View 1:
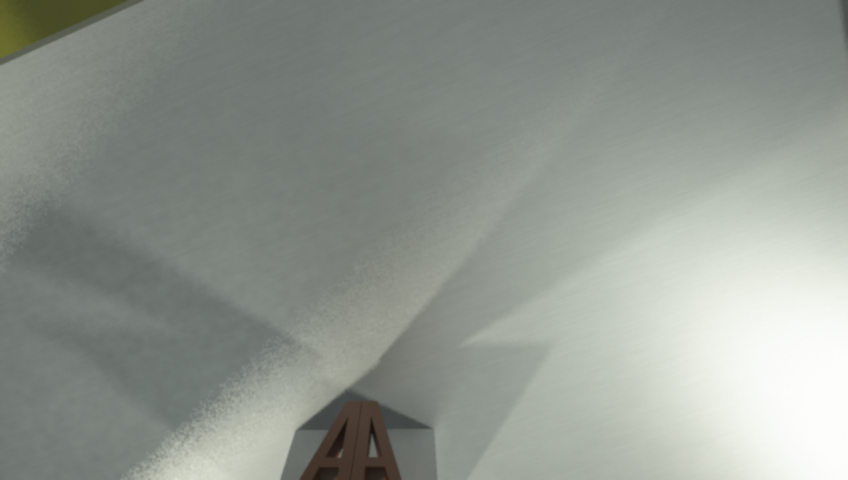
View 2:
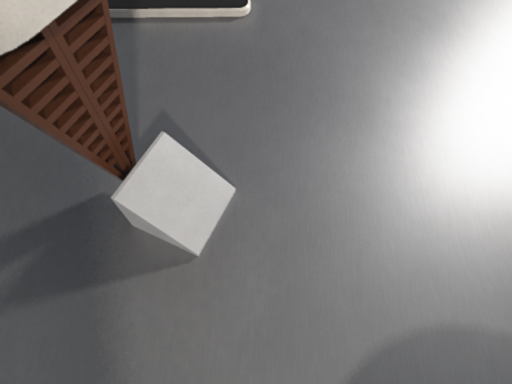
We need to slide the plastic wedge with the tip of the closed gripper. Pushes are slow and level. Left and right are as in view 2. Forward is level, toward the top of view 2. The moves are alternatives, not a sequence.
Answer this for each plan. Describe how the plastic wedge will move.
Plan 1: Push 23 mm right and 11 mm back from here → It slides along with almost no turn.
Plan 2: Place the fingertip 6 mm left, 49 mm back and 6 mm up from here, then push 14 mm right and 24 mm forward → It slides, and turns clockwise by about 15° (seen from above).
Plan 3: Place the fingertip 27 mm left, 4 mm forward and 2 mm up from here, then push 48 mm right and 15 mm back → It slides along with almost no turn.
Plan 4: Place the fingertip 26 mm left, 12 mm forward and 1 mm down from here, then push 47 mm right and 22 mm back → It slides along with almost no turn.
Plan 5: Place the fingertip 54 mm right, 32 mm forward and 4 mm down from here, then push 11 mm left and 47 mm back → It slides, and turns clockwise by about 25° (seen from above).
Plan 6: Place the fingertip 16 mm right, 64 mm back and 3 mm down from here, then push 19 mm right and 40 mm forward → It slides, and turns counterclockwise by about 15° (seen from above).
